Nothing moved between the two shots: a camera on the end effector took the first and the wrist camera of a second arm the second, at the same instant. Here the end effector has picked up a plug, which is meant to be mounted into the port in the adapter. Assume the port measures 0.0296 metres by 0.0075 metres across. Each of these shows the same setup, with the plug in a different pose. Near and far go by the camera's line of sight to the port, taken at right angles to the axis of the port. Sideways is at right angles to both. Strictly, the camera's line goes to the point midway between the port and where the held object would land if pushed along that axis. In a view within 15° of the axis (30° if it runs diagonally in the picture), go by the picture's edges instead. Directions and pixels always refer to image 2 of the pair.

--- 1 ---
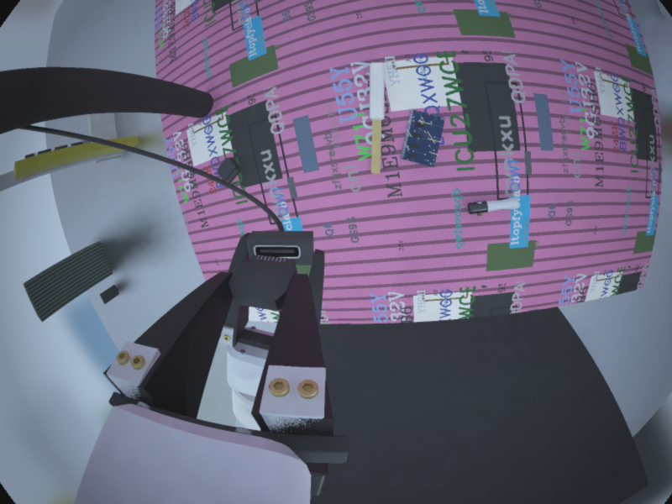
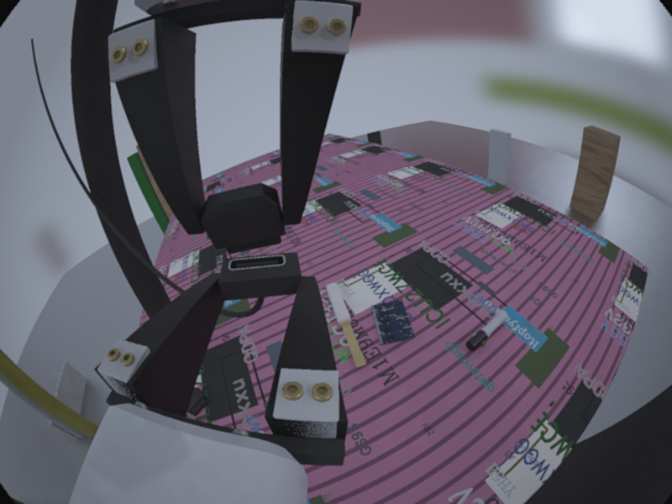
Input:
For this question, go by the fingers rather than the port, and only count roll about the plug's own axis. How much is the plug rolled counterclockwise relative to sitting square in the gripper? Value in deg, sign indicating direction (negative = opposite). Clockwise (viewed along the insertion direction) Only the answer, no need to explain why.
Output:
1.0

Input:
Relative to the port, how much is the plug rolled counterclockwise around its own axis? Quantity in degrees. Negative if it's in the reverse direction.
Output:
0.2

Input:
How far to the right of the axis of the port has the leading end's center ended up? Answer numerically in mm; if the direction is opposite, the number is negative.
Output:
0.2

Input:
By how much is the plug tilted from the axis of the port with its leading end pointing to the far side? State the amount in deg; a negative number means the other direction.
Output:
13.4
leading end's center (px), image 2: (254, 244)

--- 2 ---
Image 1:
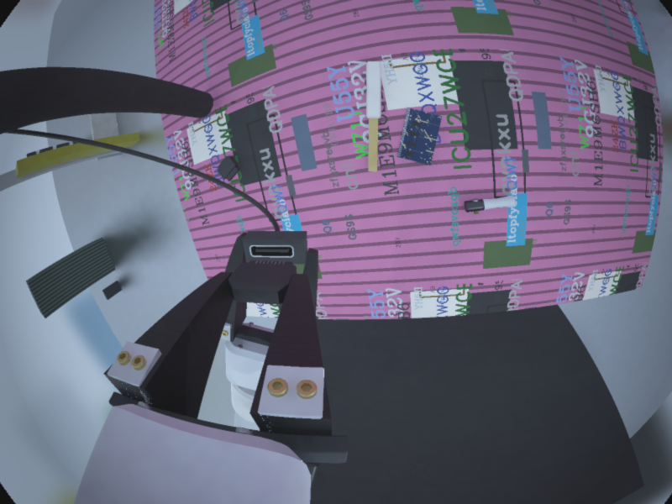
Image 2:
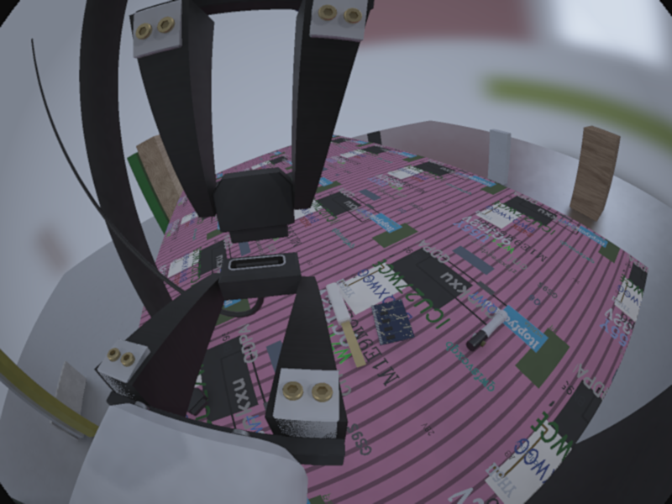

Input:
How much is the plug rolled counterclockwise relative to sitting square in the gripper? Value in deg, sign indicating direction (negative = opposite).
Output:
-0.1

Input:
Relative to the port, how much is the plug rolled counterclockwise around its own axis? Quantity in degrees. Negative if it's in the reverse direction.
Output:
0.0

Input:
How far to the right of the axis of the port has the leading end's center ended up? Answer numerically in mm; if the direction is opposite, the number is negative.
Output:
3.7

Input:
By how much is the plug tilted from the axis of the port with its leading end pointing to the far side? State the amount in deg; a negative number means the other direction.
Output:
-2.6
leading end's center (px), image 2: (259, 237)

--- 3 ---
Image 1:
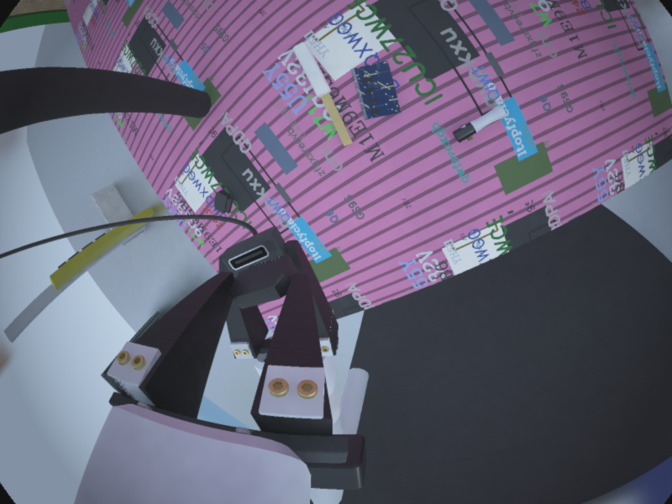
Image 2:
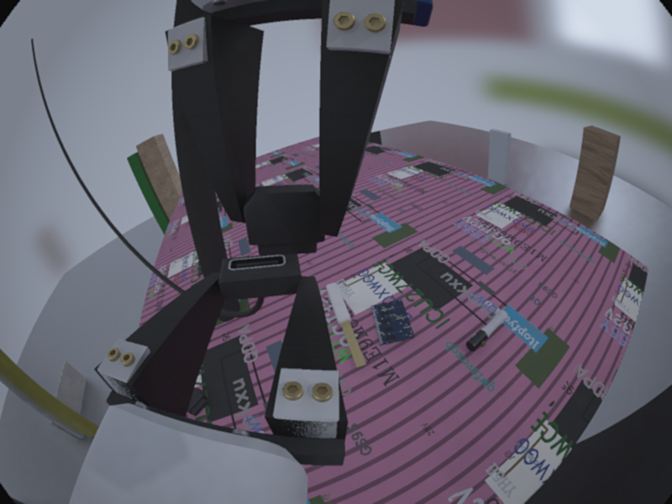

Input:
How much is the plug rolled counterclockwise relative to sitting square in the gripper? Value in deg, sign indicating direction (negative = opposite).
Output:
20.1

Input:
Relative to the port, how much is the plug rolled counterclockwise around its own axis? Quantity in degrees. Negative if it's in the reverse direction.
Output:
-4.1

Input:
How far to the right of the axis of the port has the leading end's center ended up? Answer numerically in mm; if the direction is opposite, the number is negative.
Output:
16.9

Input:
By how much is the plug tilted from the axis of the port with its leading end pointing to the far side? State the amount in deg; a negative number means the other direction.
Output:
0.0
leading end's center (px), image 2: (287, 250)

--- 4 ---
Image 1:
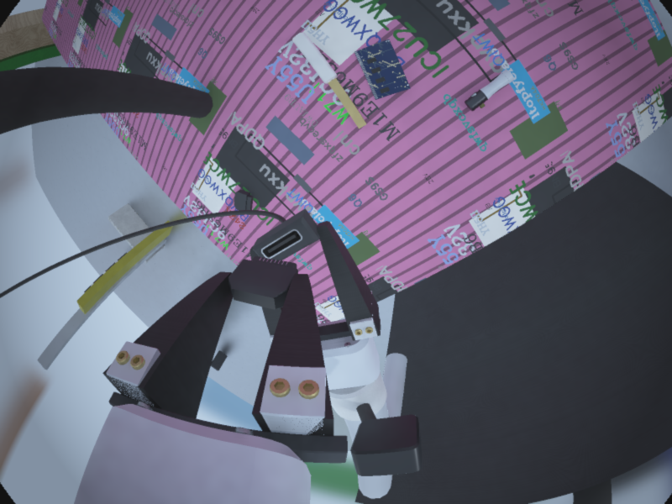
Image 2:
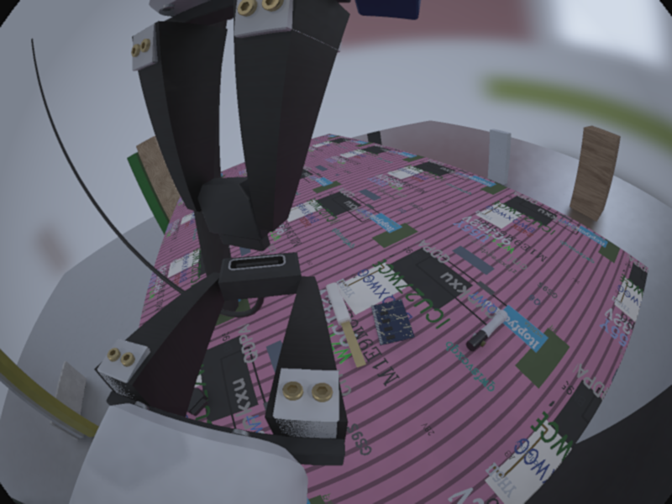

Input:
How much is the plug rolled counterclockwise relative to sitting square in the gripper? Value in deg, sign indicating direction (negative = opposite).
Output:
-3.2

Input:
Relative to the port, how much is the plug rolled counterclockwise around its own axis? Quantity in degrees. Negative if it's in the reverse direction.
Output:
-35.9

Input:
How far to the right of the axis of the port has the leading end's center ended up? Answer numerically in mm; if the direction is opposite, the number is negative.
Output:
-4.3

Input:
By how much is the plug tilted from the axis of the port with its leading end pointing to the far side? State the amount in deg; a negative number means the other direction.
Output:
-5.1
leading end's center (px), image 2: (245, 243)

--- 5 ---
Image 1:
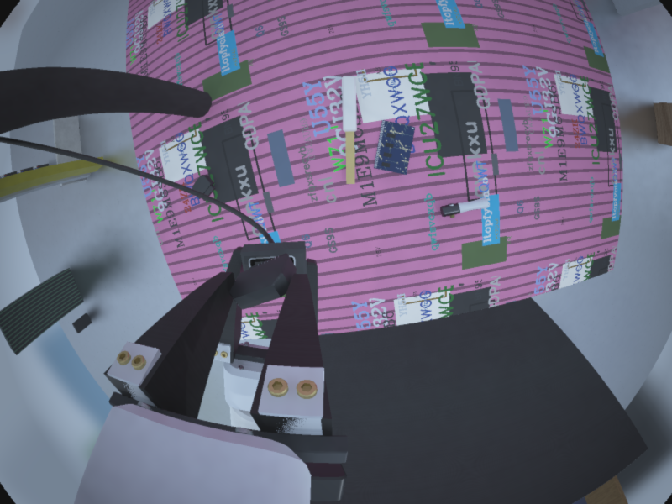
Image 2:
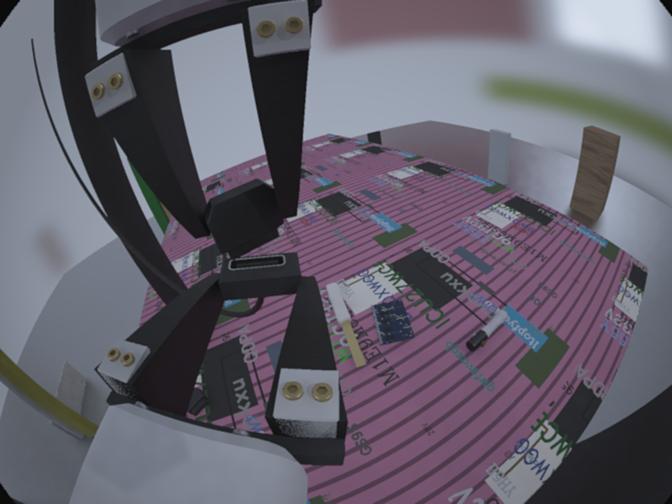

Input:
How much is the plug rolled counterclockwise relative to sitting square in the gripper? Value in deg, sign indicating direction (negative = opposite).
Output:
23.3

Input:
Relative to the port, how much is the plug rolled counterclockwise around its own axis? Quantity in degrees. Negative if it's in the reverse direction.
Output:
23.3

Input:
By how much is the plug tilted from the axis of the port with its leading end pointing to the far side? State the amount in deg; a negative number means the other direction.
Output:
3.9
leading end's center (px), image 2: (254, 245)
